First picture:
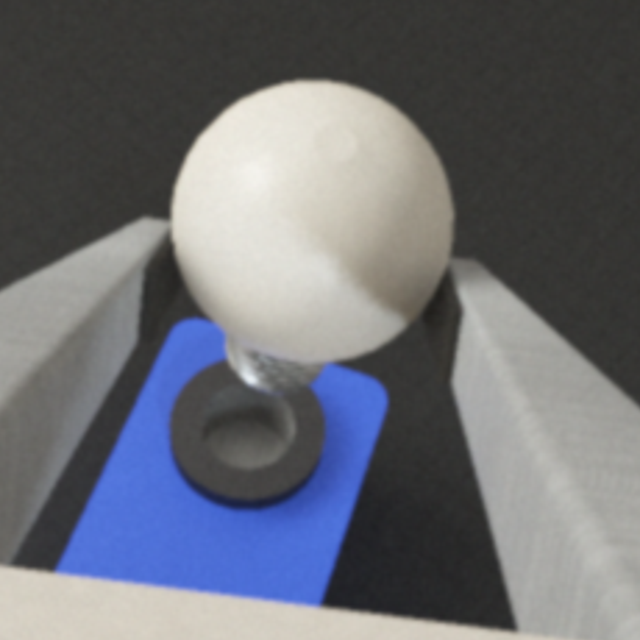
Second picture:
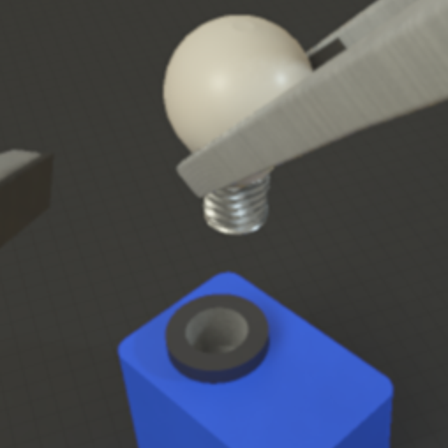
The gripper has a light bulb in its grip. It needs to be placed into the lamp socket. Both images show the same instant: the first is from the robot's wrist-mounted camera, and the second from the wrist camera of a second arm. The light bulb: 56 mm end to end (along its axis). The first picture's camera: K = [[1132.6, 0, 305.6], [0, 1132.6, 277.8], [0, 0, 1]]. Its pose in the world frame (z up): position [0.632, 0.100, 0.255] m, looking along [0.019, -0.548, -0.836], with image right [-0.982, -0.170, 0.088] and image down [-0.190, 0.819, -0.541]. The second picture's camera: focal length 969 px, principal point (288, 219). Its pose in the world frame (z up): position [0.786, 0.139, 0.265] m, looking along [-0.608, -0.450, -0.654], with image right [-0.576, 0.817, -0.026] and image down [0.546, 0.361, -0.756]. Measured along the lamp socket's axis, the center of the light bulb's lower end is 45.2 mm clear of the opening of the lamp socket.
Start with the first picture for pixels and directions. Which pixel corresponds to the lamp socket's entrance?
(248, 424)
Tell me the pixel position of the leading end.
(277, 347)
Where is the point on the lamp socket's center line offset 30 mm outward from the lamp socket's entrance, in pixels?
(255, 349)
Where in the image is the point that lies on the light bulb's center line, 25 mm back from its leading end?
(298, 272)
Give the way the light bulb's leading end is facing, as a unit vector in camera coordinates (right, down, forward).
[-0.14, 0.47, 0.87]
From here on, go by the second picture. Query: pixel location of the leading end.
(235, 215)
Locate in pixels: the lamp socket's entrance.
(216, 330)
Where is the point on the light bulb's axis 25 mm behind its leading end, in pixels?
(238, 138)
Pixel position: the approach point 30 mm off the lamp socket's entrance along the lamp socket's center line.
(208, 256)
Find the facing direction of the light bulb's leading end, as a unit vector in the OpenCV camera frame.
[-0.06, 0.76, 0.64]
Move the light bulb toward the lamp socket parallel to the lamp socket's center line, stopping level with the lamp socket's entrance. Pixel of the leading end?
(245, 331)
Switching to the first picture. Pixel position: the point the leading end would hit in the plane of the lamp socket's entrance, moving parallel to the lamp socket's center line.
(261, 462)
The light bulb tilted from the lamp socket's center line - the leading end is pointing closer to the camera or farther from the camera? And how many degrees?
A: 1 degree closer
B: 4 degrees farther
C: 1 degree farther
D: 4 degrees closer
B
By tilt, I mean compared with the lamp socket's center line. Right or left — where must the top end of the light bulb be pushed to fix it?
It must be pushed to the left.
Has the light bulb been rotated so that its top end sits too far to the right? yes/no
yes
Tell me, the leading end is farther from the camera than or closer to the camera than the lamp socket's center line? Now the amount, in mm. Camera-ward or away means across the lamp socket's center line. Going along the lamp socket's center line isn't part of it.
7.6 mm closer
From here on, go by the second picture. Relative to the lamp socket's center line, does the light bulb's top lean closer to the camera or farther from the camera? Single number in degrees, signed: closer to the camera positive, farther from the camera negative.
0
